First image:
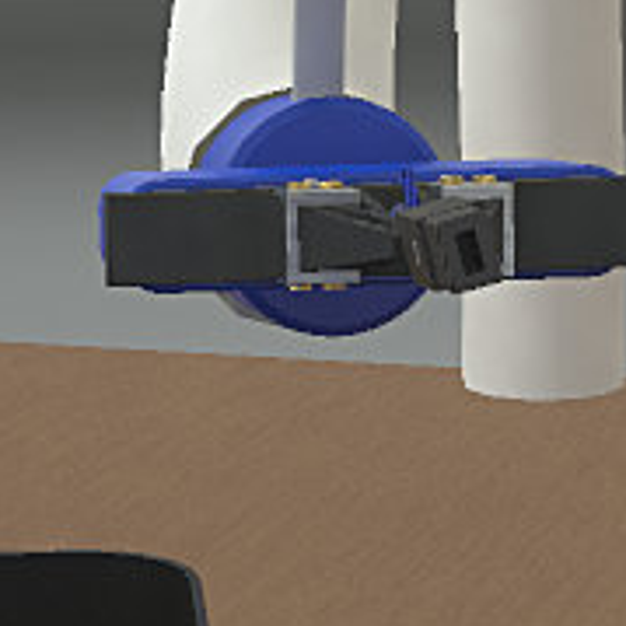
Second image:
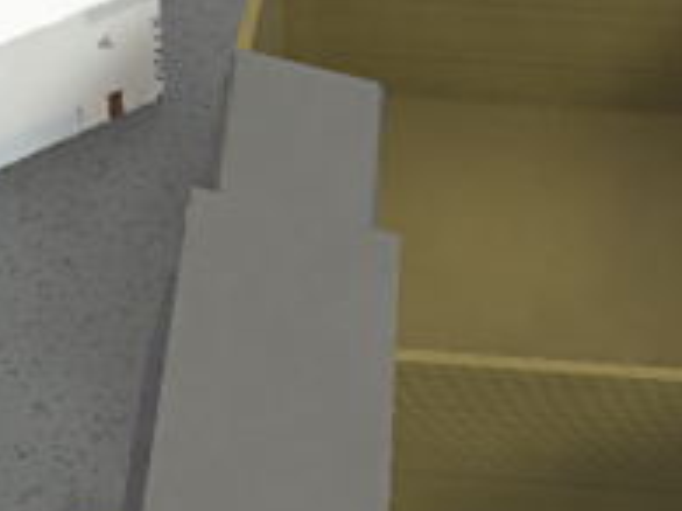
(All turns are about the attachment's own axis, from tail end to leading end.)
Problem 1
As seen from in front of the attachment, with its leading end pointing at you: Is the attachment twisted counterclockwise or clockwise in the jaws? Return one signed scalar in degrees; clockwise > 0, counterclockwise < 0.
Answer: -14
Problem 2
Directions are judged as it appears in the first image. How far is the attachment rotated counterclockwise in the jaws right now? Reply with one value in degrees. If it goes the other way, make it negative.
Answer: 14
